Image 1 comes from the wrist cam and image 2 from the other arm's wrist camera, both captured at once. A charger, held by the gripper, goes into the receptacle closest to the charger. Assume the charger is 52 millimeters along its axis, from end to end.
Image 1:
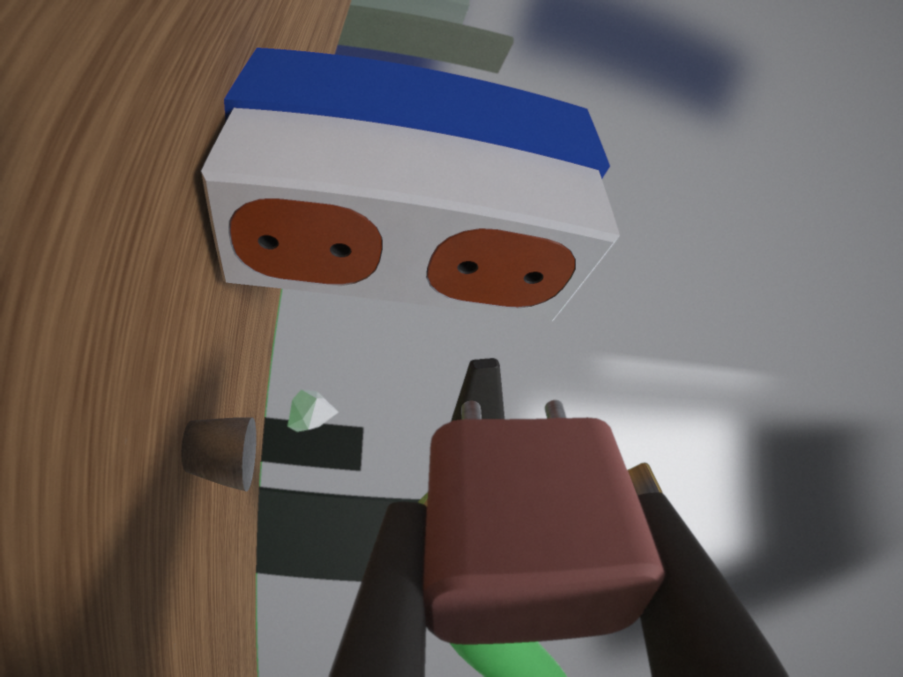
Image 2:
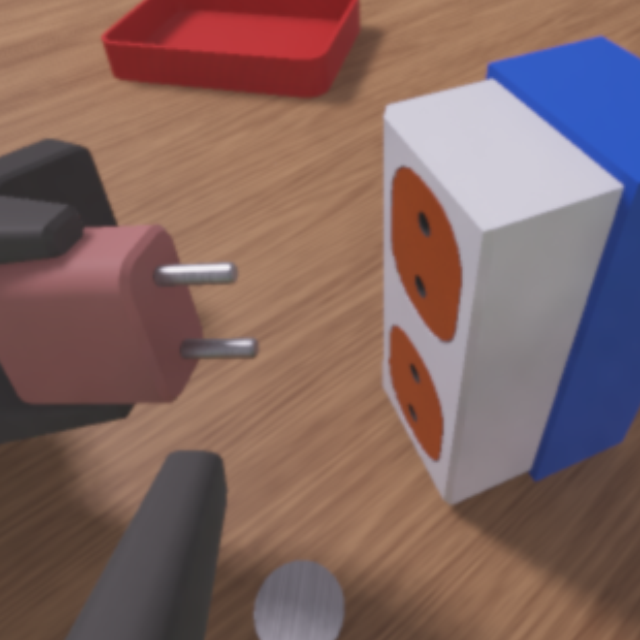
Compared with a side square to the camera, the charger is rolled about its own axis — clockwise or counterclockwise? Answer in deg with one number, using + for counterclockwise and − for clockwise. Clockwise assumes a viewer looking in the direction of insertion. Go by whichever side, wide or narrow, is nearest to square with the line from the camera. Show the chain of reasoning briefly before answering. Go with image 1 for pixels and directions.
Across its tip, its midline runs from (461, 406) to (562, 405)
Square to the camera, that would run from (462, 414) to (562, 397)
So it's rolled about 12° clockwise
Answer: -12
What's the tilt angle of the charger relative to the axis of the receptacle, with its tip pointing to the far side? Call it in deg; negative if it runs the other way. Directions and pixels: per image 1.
30
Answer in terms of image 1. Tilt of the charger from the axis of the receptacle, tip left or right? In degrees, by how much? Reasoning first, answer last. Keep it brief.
Tip at (512, 406)
50 mm back along its center line: (542, 605)
If it were straight, that would be at (525, 632)
The difference has a component of 15.9 px right
At about 5.67 px/mm, that's 15.9 / 5.67 = 2.8 mm
Its tail end leans asin(2.8 / 50) = 3° that way, so its tip points left
Answer: Left, 3 degrees
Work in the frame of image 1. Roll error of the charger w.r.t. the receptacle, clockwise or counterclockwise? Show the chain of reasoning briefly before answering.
Across its tip, its midline runs from (461, 406) to (562, 405)
Matched to the receptacle, that would run from (463, 397) to (559, 415)
So it's rolled about 14° counterclockwise
Answer: Counterclockwise
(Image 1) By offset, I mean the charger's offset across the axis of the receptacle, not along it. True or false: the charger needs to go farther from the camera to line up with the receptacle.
True
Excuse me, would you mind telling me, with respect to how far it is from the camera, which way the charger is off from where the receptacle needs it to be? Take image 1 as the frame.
Too near the camera
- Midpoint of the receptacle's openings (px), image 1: (501, 272)
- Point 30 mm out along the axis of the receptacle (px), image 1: (510, 372)
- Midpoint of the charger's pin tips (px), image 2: (246, 311)
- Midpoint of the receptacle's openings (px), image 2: (421, 256)
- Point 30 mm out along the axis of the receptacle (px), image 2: (291, 299)
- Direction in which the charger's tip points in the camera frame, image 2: [0.98, -0.05, -0.20]
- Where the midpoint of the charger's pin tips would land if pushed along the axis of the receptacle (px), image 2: (419, 255)
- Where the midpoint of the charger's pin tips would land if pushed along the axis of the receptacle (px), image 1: (500, 269)
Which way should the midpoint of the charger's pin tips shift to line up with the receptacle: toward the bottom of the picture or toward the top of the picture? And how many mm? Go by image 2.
Down, 0.4 mm
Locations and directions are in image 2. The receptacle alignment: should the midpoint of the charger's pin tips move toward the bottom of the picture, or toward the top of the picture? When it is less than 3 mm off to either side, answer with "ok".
ok
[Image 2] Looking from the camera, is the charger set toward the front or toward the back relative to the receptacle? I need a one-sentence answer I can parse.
It is set toward the back.
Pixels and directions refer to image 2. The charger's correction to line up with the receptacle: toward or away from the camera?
Toward
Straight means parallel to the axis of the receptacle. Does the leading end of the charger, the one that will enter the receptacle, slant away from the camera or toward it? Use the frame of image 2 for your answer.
toward
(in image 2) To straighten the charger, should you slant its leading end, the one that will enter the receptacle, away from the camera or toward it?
away
